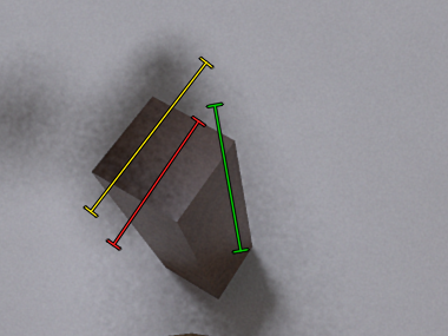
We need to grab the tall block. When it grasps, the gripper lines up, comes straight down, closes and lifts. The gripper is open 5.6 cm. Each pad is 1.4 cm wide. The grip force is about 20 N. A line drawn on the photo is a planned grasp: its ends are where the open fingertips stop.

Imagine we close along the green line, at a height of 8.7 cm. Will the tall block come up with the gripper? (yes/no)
no
